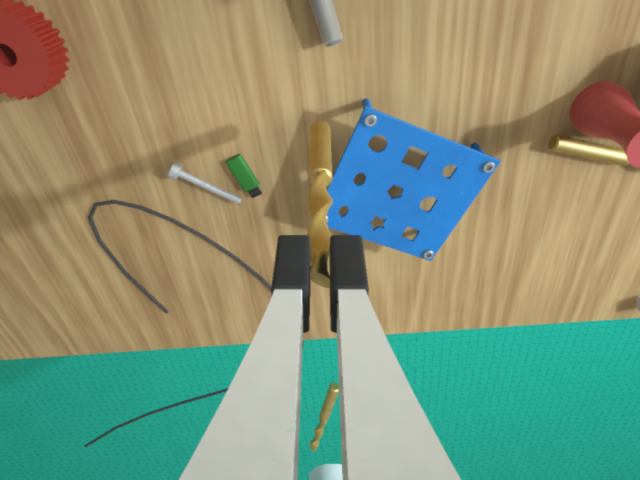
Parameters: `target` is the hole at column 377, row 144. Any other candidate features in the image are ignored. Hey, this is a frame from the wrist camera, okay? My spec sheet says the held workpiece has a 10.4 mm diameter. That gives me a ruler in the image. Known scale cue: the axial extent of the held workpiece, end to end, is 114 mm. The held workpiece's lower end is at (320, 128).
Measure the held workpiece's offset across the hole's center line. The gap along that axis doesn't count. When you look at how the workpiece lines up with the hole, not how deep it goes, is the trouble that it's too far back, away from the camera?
No
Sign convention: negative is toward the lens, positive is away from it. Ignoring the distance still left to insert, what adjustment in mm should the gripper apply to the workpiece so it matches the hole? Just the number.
20.2
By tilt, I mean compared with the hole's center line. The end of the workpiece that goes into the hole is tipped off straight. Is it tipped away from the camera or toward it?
toward
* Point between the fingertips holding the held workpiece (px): (319, 257)
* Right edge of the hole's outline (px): (387, 142)
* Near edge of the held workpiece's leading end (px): (319, 121)
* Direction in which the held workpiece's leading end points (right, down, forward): [0.00, -0.63, 0.78]
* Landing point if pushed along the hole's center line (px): (320, 118)
